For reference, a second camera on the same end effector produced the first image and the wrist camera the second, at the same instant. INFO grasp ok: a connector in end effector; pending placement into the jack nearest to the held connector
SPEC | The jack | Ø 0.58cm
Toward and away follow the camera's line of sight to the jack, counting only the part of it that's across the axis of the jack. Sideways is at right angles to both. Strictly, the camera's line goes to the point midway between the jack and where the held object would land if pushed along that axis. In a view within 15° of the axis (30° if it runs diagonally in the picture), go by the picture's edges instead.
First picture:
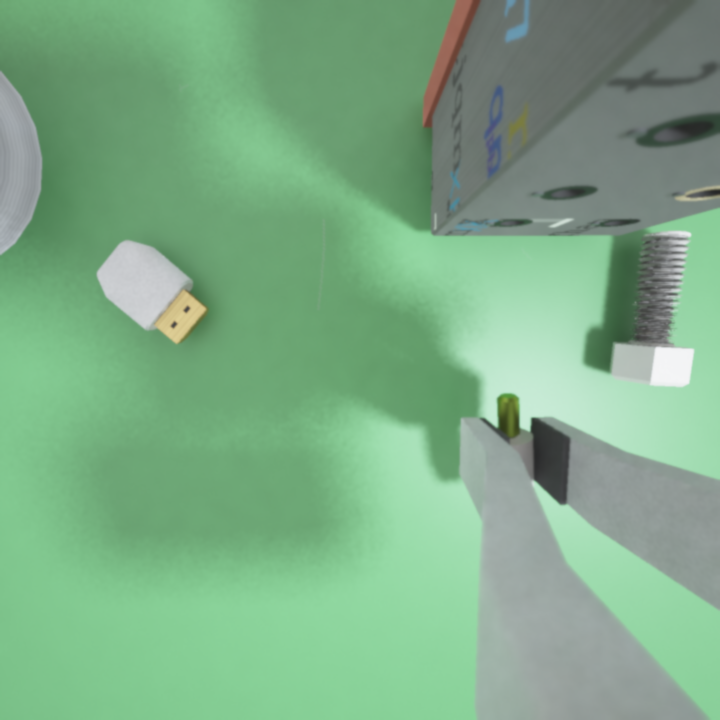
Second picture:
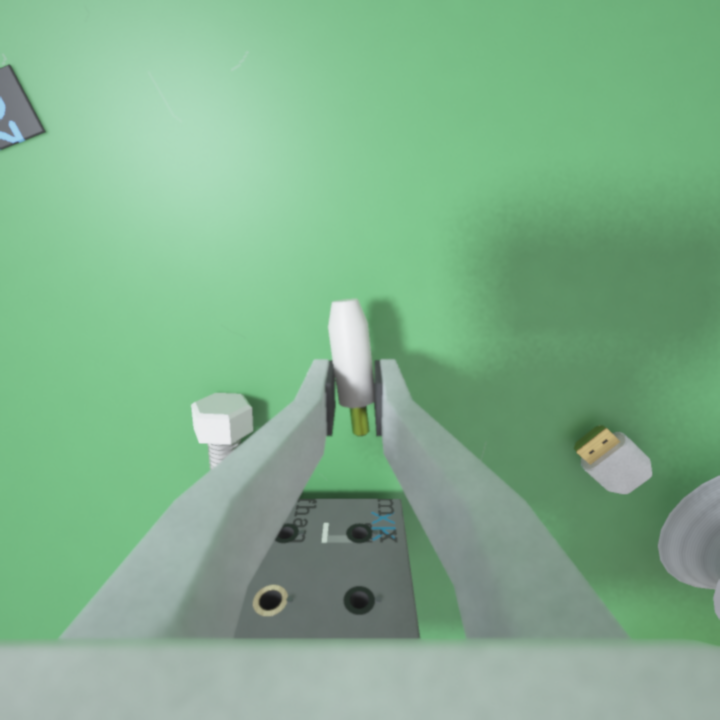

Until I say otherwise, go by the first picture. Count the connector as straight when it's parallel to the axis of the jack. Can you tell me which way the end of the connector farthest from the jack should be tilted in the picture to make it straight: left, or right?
Left

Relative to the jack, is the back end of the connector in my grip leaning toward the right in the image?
Yes

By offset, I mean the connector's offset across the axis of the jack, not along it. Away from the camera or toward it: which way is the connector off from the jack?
toward

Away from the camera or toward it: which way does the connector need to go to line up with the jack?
away

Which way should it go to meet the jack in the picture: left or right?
Left

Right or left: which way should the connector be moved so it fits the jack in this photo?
left

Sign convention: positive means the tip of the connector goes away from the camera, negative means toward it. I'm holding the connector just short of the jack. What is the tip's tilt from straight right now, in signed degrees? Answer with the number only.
-9

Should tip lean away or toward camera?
away

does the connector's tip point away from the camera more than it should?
no
